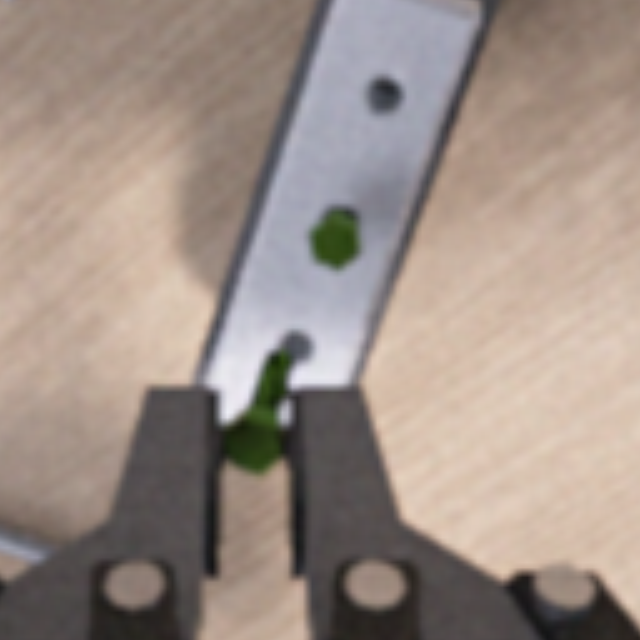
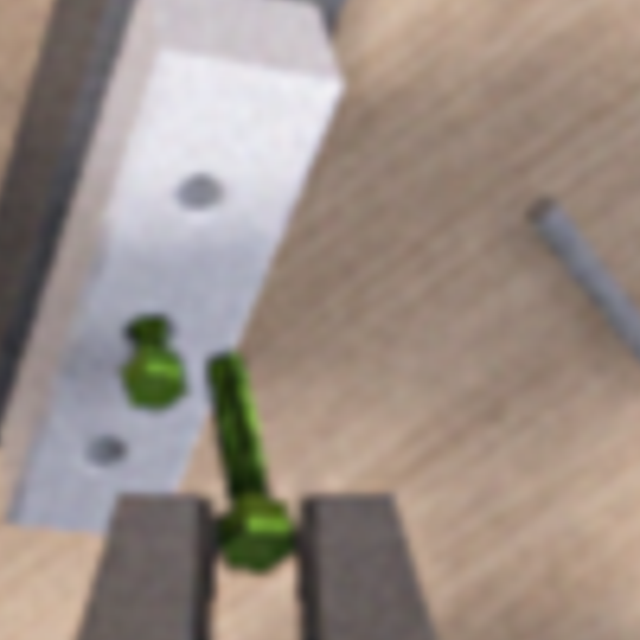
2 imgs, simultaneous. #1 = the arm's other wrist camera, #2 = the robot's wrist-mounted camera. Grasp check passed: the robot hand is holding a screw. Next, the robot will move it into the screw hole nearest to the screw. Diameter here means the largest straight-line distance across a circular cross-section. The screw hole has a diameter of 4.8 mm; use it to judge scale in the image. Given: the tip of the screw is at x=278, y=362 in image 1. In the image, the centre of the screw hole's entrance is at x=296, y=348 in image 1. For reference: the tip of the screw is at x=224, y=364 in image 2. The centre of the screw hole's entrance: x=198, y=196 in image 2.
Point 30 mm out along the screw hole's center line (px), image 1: x=264, y=460
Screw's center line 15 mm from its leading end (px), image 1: x=260, y=421
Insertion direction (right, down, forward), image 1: [0.15, -0.17, 0.97]
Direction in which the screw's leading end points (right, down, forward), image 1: [0.15, -0.17, 0.97]
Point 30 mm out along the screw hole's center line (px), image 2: x=242, y=427
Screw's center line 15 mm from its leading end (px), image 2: x=248, y=494
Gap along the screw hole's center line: 17 mm
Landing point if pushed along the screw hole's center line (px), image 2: x=201, y=241
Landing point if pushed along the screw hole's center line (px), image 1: x=295, y=307
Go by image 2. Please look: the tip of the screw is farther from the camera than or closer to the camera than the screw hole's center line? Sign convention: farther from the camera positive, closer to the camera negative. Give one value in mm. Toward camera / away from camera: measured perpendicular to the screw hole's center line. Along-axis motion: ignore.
6
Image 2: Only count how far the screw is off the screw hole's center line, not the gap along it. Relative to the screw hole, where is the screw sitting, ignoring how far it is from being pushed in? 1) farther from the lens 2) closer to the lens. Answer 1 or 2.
1
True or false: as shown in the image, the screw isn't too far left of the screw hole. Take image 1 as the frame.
False
